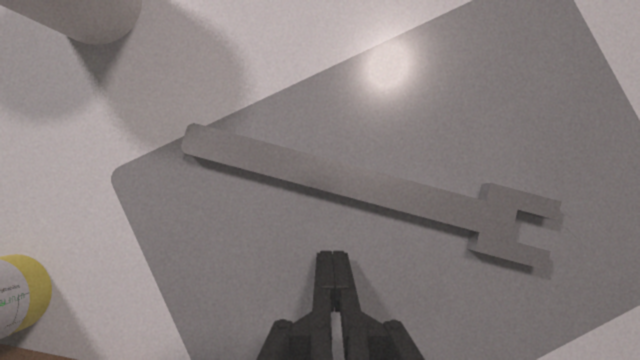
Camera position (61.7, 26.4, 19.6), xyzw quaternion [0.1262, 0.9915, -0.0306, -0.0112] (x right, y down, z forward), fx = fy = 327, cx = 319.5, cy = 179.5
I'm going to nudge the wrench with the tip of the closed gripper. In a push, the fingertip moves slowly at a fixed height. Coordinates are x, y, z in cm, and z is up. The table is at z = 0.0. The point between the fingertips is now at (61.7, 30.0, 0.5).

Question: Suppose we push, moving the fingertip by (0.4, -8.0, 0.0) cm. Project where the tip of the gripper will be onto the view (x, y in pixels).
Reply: (290, 130)

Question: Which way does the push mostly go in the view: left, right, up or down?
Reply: up

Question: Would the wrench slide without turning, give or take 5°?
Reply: No
